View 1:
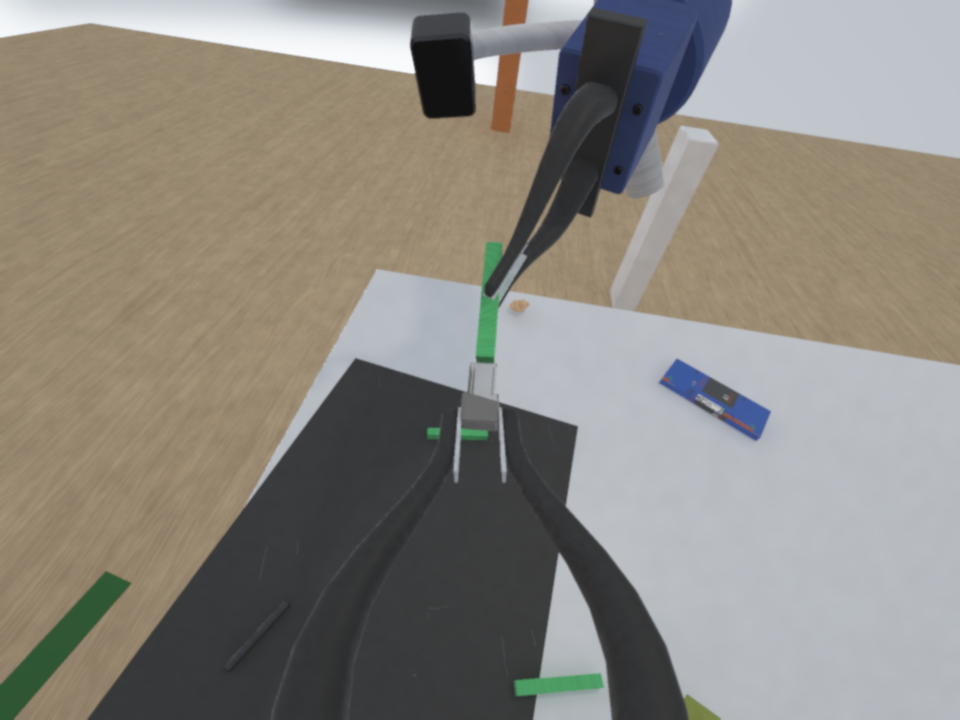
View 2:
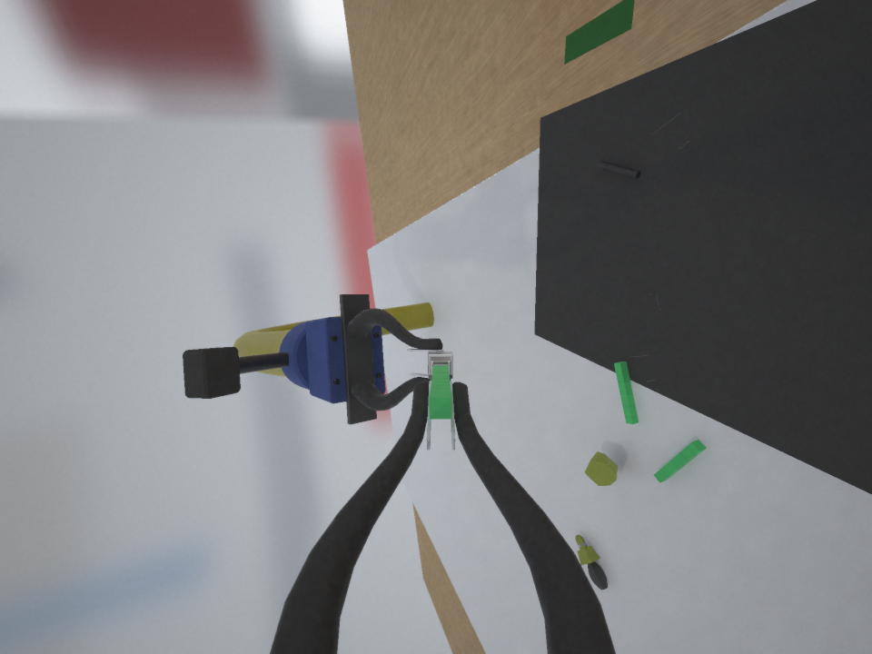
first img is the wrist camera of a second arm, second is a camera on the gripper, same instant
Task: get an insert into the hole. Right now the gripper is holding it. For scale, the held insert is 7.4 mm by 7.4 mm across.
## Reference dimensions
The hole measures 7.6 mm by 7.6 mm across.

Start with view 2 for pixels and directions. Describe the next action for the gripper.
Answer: It's lined up and straight, so slide it straight in.
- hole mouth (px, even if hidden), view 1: (484, 367)
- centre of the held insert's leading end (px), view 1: (485, 360)
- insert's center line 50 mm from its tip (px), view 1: (493, 258)
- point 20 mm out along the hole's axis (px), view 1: (487, 323)
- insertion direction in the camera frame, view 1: [-0.08, 0.92, -0.40]
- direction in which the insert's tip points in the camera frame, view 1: [-0.08, 0.92, -0.39]
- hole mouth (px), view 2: (440, 371)
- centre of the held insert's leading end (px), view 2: (440, 373)
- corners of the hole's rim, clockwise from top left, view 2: (433, 364), (448, 364), (448, 379), (433, 379)
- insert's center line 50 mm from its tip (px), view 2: (440, 402)
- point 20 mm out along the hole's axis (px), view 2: (440, 380)
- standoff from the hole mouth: 3 mm
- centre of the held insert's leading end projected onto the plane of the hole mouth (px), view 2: (440, 371)
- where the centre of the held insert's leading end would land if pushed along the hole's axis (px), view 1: (484, 367)

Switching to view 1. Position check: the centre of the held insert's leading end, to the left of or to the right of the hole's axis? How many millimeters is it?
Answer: 0 mm
